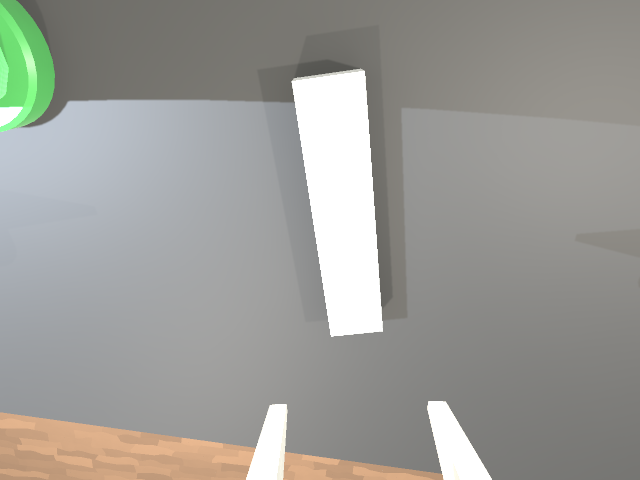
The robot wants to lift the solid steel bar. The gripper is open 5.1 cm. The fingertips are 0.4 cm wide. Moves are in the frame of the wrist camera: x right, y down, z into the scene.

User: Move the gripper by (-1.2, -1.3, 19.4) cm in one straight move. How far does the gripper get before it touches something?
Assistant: About 16.1 cm

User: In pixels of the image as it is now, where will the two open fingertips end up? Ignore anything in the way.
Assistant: (292, 293) and (350, 292)

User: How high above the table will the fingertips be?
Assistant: -0.8 cm

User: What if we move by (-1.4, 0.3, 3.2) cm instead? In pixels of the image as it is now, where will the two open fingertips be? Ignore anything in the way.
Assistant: (260, 381) and (374, 379)

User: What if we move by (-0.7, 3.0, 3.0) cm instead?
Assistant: (276, 444) and (391, 442)

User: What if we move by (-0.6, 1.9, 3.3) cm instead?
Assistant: (280, 416) and (394, 414)

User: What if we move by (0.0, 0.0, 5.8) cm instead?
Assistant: (296, 357) and (395, 355)
